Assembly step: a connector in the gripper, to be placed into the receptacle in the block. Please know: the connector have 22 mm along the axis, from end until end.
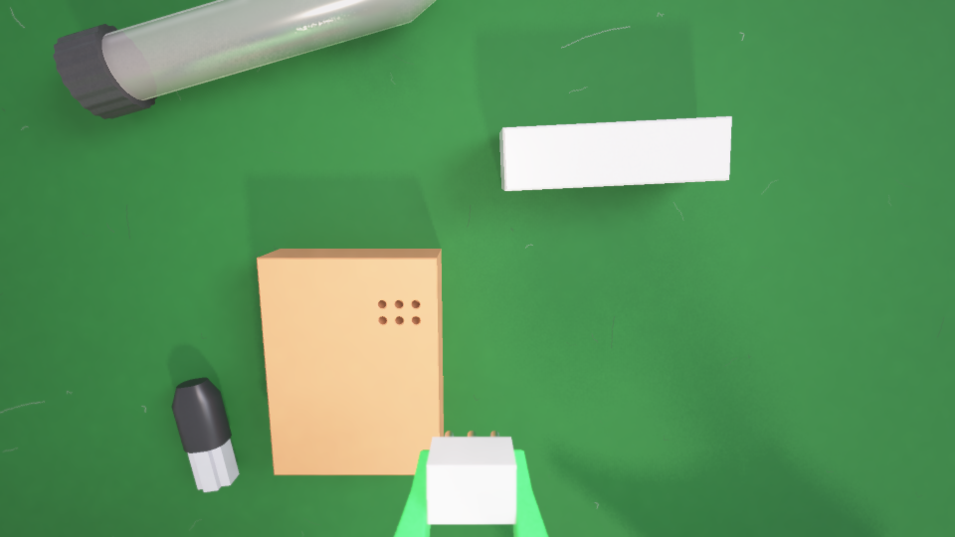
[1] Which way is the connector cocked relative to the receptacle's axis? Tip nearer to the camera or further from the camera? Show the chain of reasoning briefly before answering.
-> If it were straight, the connector would be seen about 30° from end-on
It's seen about 23° from end-on
Its rear end leans 30 - 23 = 7° nearer to the camera, so its tip points further from the camera
So: further
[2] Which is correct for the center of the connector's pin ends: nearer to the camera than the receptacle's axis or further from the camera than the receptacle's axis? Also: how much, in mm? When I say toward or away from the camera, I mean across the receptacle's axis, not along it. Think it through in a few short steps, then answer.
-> Tip at (472, 446), receptacle at (398, 312)
Gap along the axis ≈ 45.3 mm
Pushed straight in, it lands at (473, 369)
Its miss has a component of 38.4 px further from the camera
Scale that way ≈ 3.11 px/mm
Offset = 38.4 / 3.11 = 12.3 mm
So: further, 12.3 mm
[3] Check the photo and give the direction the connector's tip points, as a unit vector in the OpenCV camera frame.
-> [-0.01, -0.08, 1.00]
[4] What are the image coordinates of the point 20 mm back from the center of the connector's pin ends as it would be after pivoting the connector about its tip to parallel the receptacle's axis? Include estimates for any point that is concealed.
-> (470, 502)
